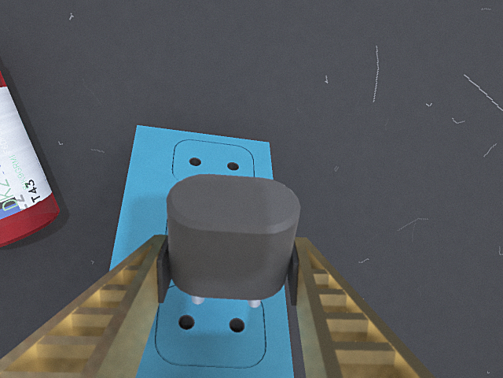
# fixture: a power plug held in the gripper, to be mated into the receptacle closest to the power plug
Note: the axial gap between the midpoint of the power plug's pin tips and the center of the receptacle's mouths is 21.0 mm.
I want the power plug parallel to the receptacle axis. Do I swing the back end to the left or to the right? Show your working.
Tip at (226,301)
30 mm back along its center line: (230,242)
If it were straight, that would be at (243,249)
The difference has a component of 13.7 px to the left
At about 3.38 px/mm, that's 13.7 / 3.38 = 4.1 mm
Its back end leans asin(4.1 / 30) = 8° that way, so its tip points to the right
Answer: right
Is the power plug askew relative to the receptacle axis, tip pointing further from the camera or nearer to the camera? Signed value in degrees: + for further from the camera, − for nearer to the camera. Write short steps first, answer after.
If it were straight, the power plug would be seen about 32° from end-on
It's seen about 34° from end-on
Its back end leans 34 - 32 = 2° further from the camera, so its tip points nearer to the camera
Answer: -2
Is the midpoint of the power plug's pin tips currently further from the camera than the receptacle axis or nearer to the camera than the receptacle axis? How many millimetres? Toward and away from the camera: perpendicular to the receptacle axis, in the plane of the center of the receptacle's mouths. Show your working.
Tip at (226,301), receptacle at (212,323)
Gap along the axis ≈ 21.0 mm
Pushed straight in, it lands at (216,330)
Its miss has a component of 5.0 px nearer to the camera
Scale that way ≈ 2.47 px/mm
Offset = 5.0 / 2.47 = 2.0 mm
Answer: 2.0 mm nearer
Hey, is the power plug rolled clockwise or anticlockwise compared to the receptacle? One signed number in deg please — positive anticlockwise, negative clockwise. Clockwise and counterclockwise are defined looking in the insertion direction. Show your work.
Across its tip, its midline runs from (191,299) to (260,303)
Matched to the receptacle, that would run from (191,301) to (259,301)
So it's rolled about 4° clockwise
Answer: -4
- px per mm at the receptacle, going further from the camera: 2.5
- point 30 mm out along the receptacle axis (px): (225,279)
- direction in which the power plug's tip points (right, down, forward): [-0.08, 0.74, 0.67]
